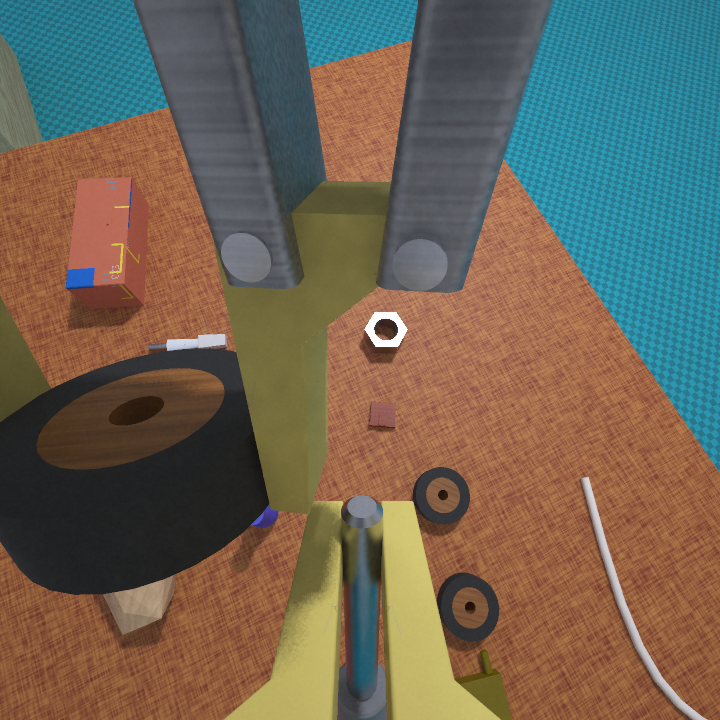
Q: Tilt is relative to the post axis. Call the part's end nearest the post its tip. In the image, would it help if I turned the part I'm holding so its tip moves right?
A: No

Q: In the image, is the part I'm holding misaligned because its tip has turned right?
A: Yes

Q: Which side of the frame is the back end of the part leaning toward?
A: Left

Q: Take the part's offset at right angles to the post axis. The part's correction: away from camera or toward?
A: Toward the camera.

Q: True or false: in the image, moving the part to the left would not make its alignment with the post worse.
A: False
